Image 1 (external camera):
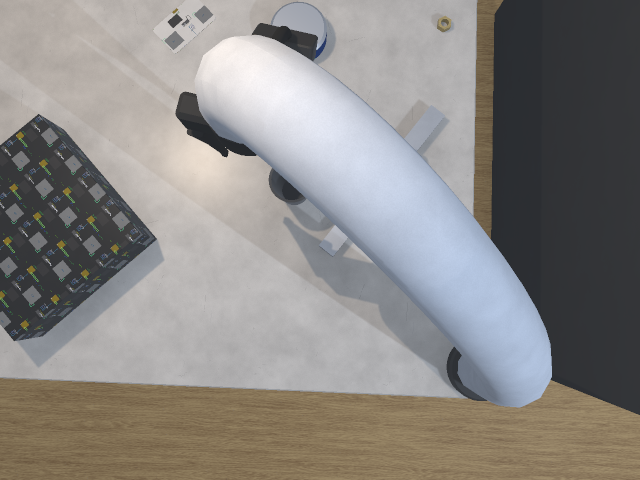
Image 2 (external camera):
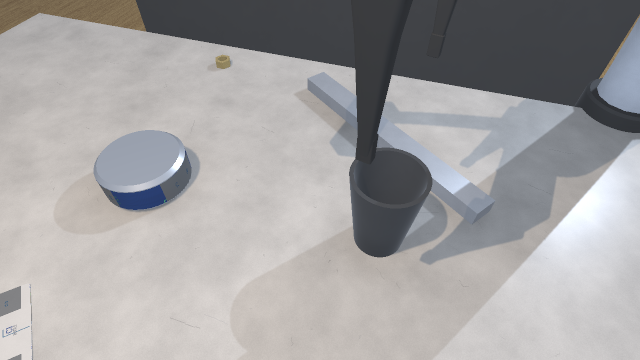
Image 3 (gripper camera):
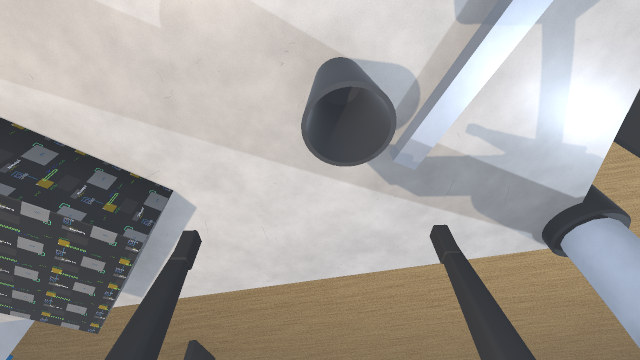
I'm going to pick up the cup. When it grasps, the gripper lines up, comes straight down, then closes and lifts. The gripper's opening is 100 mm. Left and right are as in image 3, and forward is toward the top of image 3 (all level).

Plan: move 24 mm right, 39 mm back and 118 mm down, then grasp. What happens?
The fingers miss it, and close on air.

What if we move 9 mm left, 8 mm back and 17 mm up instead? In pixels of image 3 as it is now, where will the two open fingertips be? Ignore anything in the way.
[168, 283] and [416, 276]

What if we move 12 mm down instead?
[208, 215] and [422, 210]

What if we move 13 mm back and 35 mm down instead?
[224, 202] and [405, 198]

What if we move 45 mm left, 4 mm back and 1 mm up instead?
[98, 245] and [328, 240]

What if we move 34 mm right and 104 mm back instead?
[293, 340] and [444, 335]

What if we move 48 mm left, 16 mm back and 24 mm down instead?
[129, 221] and [318, 217]

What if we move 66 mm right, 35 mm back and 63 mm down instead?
[339, 196] and [485, 193]

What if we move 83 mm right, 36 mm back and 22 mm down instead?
[373, 245] and [546, 241]
